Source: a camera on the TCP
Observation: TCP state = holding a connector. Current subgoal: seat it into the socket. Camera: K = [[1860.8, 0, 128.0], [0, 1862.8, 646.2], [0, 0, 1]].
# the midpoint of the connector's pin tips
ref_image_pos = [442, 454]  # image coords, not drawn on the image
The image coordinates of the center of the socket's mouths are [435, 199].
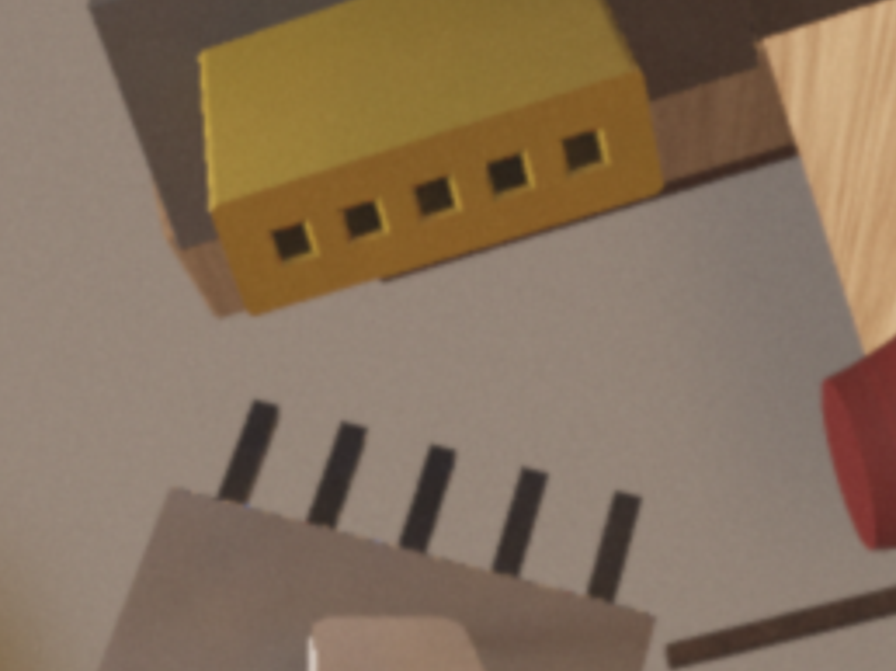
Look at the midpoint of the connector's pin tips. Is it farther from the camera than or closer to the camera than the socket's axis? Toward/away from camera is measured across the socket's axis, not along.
Closer
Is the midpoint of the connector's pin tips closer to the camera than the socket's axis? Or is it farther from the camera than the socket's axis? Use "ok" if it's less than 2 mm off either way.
Closer
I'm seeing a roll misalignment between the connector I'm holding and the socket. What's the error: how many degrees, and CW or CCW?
20° CW
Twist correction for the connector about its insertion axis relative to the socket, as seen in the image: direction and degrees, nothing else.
counterclockwise 20°
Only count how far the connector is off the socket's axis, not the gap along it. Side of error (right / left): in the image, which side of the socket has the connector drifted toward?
Left
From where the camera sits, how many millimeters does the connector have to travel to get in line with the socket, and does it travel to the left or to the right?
5.0 mm, to the right
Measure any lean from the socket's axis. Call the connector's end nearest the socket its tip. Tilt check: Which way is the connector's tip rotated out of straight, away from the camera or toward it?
The tip is rotated 17° toward the camera.
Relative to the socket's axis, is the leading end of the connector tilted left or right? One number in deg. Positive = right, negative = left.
26
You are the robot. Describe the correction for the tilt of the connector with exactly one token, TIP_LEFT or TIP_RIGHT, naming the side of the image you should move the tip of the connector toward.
TIP_LEFT
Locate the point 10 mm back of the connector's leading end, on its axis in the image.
[411, 549]
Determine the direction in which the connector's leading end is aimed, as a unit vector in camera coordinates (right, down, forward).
[0.33, -0.85, 0.40]
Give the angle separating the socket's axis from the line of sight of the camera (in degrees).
29
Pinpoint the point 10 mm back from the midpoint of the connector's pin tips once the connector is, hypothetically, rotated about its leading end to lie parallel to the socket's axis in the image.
[458, 523]
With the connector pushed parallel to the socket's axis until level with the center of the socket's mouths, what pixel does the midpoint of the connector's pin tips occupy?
[383, 185]
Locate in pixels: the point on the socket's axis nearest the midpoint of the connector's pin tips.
[507, 469]
